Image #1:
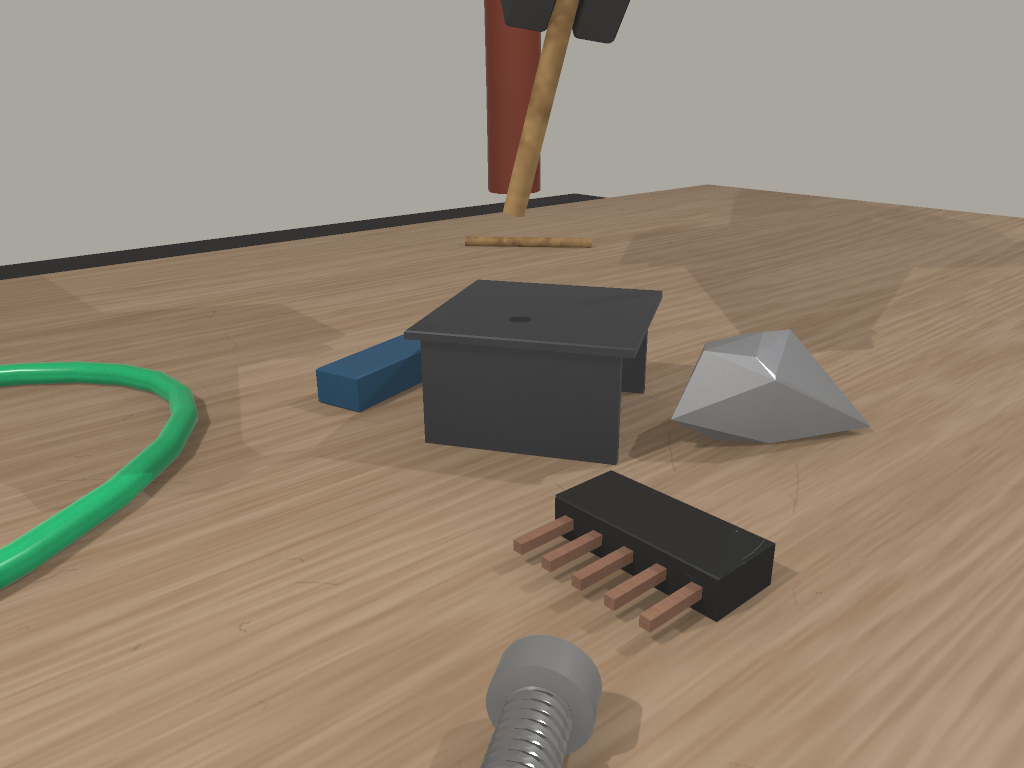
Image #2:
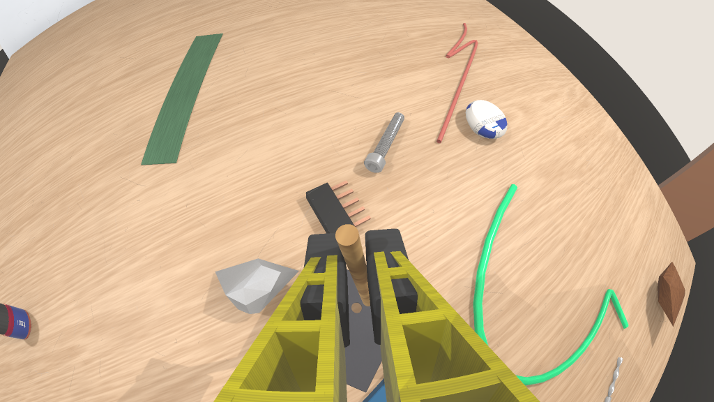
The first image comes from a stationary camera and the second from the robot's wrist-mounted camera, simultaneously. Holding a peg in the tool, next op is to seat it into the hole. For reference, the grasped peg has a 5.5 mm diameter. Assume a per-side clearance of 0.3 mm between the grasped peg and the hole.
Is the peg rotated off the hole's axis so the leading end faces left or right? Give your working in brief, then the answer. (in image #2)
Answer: Leading end at [368, 300]
50 mm back along its center line: [357, 266]
If it were straight, that would be at [396, 279]
The difference has a component of 38.3 px left
At about 3.27 px/mm, that's 38.3 / 3.27 = 11.7 mm
Its back end leans asin(11.7 / 50) = 14° that way, so its leading end points right
Answer: Right
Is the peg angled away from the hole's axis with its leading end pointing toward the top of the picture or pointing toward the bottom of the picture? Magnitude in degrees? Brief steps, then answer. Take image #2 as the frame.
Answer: Leading end at [368, 300]
50 mm back along its center line: [357, 266]
If it were straight, that would be at [396, 279]
The difference has a component of 14.1 px toward the top of the picture
At about 3.23 px/mm, that's 14.1 / 3.23 = 4.4 mm
Its back end leans asin(4.4 / 50) = 5° that way, so its leading end points toward the bottom of the picture
Answer: 5° down
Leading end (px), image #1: [513, 213]
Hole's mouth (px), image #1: [520, 319]
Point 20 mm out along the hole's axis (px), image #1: [519, 243]
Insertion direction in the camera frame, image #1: [0.01, 0.94, 0.35]
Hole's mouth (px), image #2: [356, 307]
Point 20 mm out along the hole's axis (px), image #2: [362, 303]
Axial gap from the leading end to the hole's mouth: 27.5 mm
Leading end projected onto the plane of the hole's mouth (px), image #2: [359, 306]
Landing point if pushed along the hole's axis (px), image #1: [514, 320]
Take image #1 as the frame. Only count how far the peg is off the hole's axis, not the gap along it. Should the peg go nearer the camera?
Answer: No
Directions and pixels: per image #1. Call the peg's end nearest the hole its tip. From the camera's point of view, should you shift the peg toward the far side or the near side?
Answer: The far side
